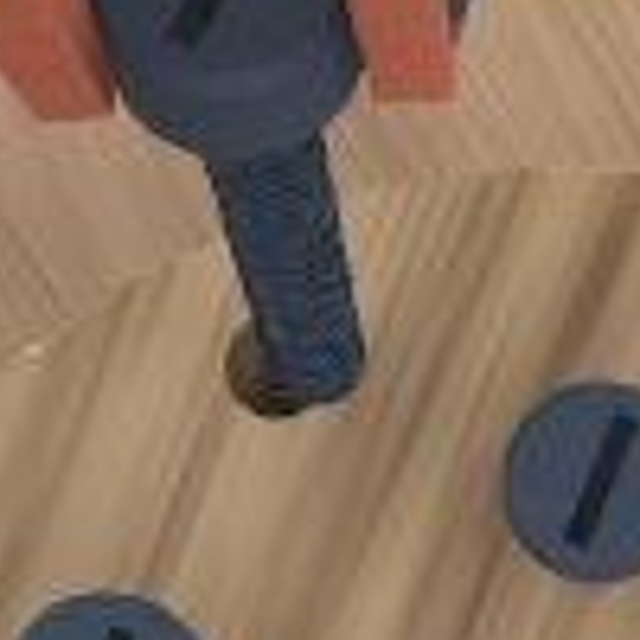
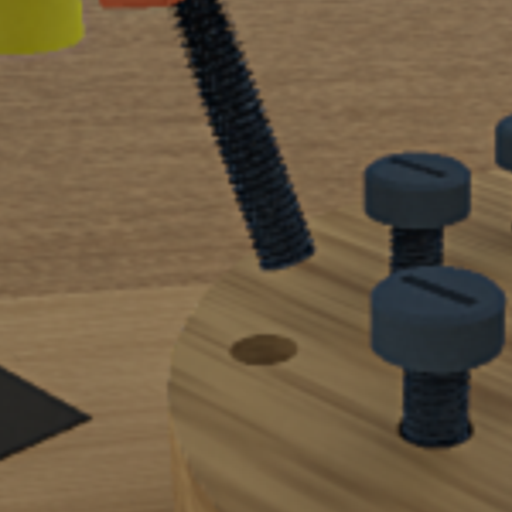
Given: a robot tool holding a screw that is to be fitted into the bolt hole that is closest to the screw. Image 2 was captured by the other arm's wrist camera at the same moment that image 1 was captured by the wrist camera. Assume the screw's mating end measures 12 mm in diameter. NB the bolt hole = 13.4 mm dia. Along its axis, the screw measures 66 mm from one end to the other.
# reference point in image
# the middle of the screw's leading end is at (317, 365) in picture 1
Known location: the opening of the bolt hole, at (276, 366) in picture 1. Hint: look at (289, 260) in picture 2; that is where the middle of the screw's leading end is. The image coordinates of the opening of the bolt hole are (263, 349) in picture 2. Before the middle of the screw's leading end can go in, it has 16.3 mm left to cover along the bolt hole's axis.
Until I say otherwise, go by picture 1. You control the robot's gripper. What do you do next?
Swing the screw's rear end 20 degrees down in the image, pivoting on its tip. Shift the screw 7.4 mm left and 2.4 mm up in the image. Then push it straight in.
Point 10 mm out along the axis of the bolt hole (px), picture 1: (263, 353)
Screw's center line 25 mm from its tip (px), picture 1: (287, 246)
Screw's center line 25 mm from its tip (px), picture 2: (245, 139)
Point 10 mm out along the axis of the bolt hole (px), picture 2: (262, 302)
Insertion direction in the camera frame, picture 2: [-0.02, 0.93, 0.36]
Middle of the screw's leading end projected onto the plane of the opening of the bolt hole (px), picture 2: (290, 335)
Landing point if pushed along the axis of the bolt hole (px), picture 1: (333, 385)
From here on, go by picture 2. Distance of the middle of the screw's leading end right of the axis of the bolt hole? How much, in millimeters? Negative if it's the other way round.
+5.4
